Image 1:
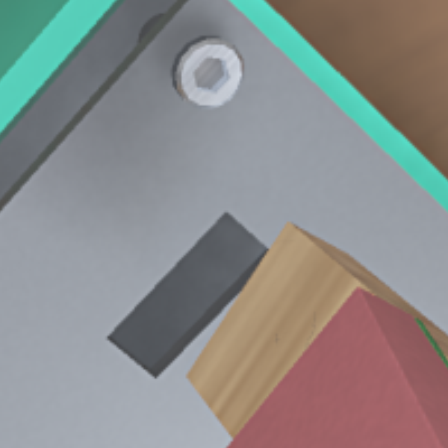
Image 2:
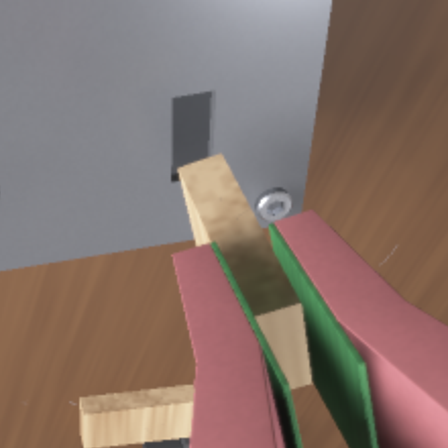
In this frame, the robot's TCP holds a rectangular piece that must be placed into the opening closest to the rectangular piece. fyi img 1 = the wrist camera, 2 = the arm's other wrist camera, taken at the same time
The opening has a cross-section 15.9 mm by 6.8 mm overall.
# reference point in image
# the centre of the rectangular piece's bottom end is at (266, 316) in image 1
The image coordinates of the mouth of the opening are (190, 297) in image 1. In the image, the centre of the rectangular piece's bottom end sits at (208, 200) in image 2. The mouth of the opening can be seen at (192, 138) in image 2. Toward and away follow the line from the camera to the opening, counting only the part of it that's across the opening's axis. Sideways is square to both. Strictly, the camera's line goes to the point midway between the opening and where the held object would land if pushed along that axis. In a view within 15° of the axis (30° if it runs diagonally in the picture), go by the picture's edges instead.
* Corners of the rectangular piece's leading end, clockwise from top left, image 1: (287, 221), (349, 254), (246, 406), (185, 376)
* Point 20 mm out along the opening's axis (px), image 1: (257, 381)
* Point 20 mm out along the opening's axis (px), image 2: (230, 209)
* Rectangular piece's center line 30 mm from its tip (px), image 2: (273, 337)
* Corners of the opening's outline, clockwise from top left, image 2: (172, 97), (216, 90), (211, 175), (171, 182)
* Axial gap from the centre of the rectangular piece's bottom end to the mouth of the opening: 11.9 mm
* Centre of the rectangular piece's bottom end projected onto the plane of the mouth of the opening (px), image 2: (187, 159)
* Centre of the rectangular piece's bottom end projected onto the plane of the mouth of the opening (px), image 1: (225, 270)

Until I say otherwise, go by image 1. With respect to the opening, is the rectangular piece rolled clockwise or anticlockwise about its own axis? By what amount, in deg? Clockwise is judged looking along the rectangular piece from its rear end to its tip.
Anticlockwise, 12.0 degrees

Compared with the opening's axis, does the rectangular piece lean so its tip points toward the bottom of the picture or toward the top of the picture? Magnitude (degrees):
Down, 0.4 degrees

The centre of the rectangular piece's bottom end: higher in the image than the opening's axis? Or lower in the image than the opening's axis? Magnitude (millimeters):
Higher, 2.5 mm

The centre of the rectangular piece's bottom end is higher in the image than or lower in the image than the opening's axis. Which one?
Higher

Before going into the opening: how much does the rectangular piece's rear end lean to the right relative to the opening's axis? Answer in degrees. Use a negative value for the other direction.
0.8
